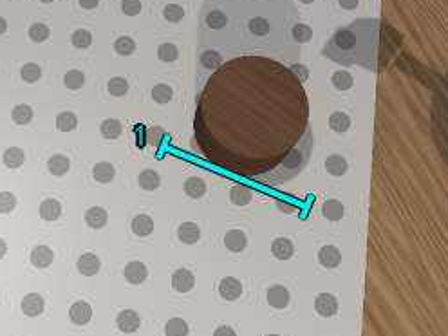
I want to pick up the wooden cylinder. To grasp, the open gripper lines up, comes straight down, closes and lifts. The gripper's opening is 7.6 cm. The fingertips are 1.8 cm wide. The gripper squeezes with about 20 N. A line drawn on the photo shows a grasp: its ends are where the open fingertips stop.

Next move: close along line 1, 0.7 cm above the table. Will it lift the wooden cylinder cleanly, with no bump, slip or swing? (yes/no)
no
